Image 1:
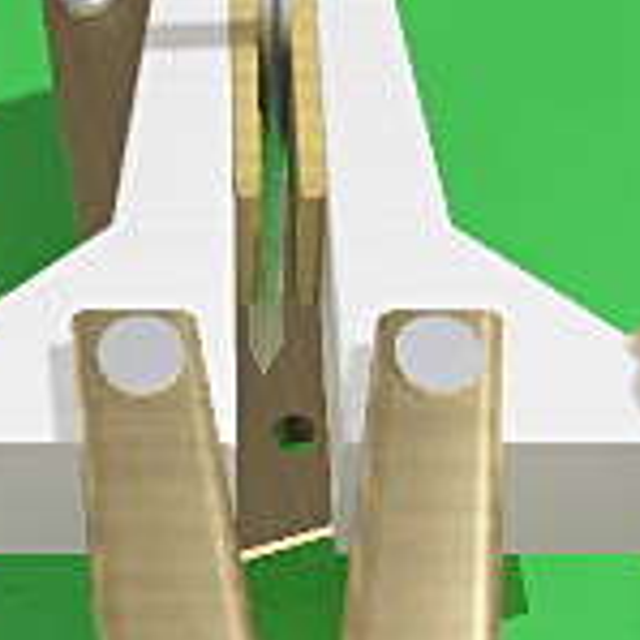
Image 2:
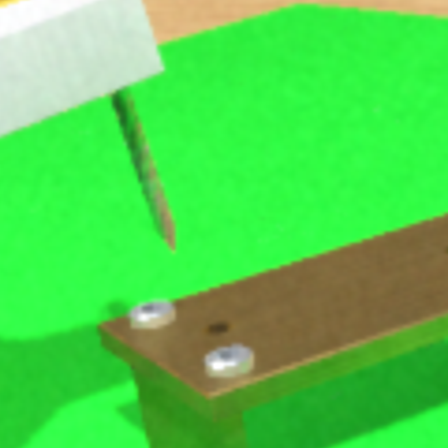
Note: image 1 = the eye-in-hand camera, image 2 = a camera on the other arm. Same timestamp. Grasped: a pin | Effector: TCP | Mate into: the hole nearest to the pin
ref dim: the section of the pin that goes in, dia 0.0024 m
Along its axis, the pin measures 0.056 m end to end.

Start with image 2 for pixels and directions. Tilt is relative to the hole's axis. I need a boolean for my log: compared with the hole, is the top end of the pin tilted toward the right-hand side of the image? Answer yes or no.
no
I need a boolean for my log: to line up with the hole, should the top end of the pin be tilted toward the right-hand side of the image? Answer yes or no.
yes
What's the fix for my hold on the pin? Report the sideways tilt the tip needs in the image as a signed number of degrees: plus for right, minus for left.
-6°
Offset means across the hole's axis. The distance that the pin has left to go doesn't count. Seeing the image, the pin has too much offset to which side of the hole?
The left
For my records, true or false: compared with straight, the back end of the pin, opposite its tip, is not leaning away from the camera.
True
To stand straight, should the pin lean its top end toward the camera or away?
away
